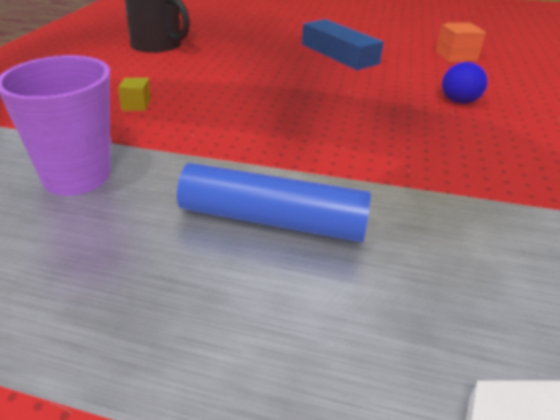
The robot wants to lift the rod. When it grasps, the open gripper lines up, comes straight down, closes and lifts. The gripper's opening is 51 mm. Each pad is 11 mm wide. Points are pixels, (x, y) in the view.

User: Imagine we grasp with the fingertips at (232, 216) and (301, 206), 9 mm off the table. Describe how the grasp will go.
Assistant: A finger hits the rod on the way in.
